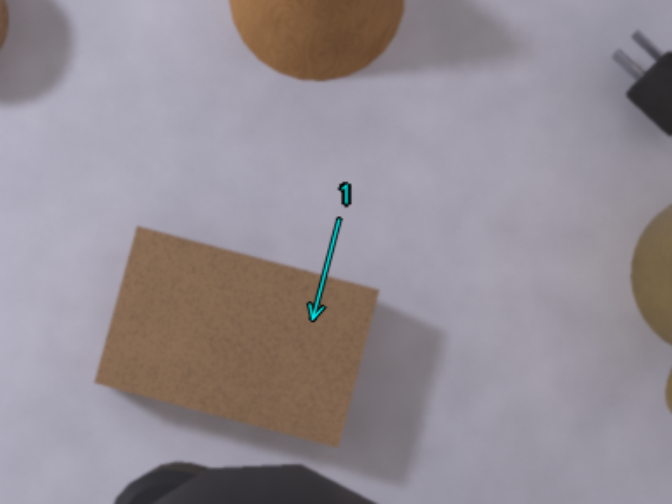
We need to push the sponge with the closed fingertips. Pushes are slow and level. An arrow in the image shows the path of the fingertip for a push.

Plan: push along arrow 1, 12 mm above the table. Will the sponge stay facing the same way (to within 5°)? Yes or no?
No
